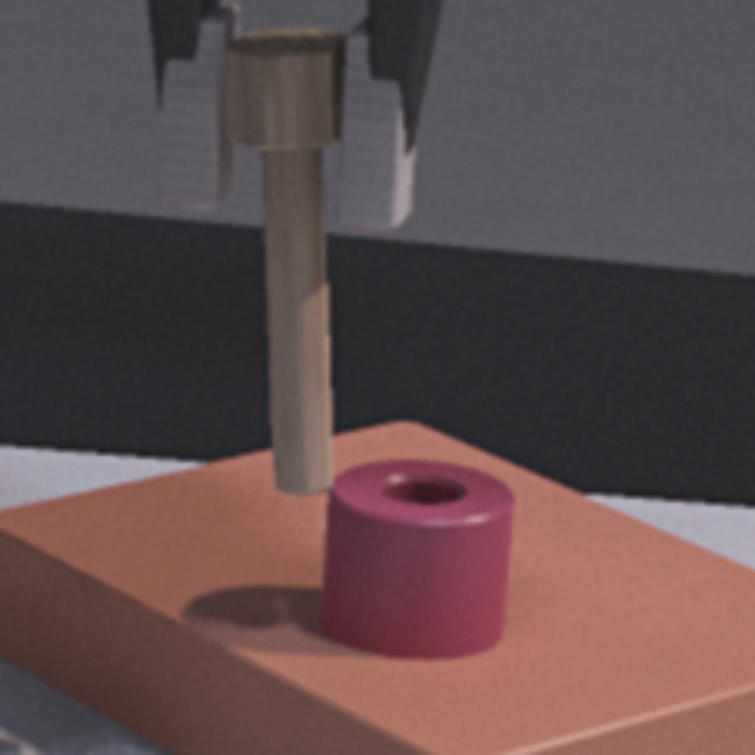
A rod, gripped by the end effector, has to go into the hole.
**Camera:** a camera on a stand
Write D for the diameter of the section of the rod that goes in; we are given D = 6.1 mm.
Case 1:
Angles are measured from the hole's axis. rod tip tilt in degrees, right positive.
5

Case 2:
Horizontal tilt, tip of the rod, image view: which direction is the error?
Right

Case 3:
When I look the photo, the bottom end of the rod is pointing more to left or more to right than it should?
right

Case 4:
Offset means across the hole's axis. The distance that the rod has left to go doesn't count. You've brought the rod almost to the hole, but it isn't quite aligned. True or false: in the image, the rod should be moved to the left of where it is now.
False

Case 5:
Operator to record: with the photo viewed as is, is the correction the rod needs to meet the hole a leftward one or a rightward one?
Rightward

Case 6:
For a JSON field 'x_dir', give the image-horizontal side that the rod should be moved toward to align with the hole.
right

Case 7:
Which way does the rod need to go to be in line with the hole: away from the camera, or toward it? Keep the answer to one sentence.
It needs to go away from the camera.
